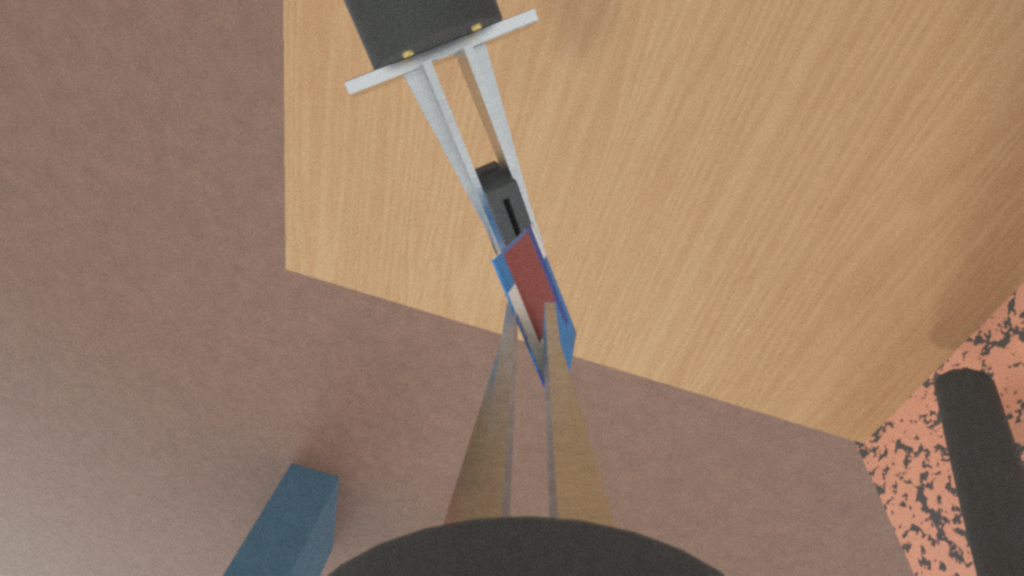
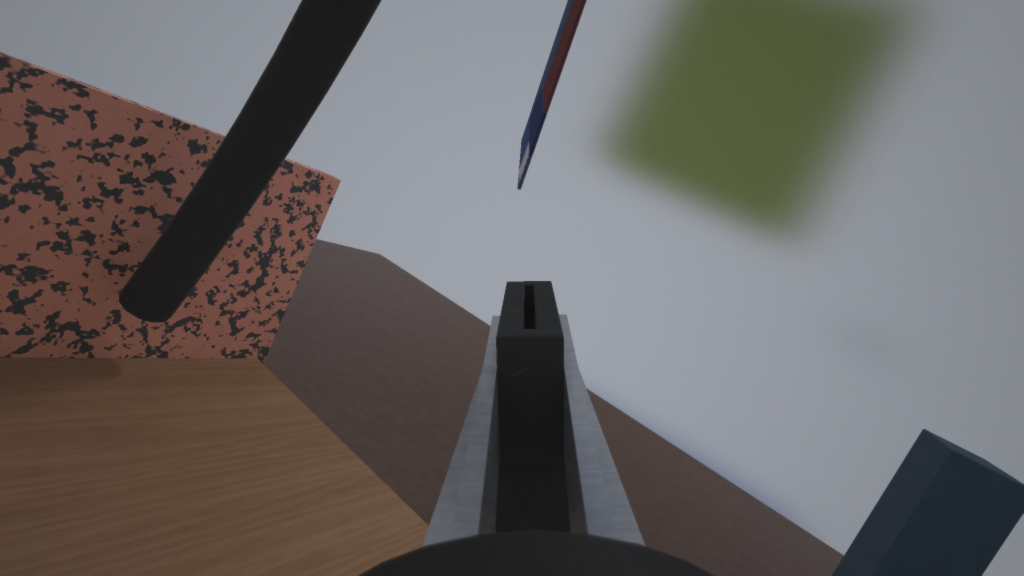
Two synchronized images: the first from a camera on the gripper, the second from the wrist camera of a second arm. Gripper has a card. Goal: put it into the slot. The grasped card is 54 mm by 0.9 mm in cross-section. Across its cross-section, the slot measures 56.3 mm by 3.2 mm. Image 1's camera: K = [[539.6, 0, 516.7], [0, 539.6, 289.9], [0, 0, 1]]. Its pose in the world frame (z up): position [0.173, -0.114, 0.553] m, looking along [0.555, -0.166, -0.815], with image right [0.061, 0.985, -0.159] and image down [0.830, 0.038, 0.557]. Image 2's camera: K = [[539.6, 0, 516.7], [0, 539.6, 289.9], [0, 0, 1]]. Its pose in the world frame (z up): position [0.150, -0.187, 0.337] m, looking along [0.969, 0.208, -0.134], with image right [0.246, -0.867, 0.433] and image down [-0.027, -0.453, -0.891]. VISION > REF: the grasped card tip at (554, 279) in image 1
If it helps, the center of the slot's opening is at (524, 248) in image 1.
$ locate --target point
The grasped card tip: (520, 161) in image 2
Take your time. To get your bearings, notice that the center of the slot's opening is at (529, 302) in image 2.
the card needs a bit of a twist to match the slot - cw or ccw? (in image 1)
cw
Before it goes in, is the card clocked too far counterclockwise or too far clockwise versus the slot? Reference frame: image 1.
counterclockwise
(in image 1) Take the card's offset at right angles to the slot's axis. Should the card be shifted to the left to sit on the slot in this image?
Yes
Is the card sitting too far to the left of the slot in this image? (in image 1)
No
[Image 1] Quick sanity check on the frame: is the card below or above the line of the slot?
Below
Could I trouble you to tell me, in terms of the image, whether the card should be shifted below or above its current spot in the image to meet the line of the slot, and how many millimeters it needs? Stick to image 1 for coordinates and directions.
Above, 1.5 mm
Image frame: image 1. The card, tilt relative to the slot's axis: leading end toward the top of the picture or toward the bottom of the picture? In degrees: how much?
down, 7.7°
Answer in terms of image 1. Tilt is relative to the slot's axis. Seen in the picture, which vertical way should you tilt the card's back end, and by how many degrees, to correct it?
Down, 7.7°
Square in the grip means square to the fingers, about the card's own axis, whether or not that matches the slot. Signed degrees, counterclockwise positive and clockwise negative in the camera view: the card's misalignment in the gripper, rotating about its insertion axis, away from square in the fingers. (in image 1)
22.1°
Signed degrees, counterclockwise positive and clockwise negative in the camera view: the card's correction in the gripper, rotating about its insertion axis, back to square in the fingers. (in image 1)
-22.1°
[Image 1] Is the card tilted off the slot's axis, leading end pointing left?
no
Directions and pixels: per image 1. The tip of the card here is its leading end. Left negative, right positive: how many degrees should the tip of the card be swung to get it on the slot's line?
-24.1°
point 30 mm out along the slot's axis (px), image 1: (541, 267)
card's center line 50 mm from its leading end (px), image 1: (541, 309)
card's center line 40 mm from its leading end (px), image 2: (570, 16)
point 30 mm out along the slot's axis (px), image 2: (527, 203)
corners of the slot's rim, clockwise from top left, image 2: (524, 284), (533, 284), (536, 328), (523, 328)
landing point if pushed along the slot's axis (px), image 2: (523, 301)
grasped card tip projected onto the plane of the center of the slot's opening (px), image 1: (528, 251)
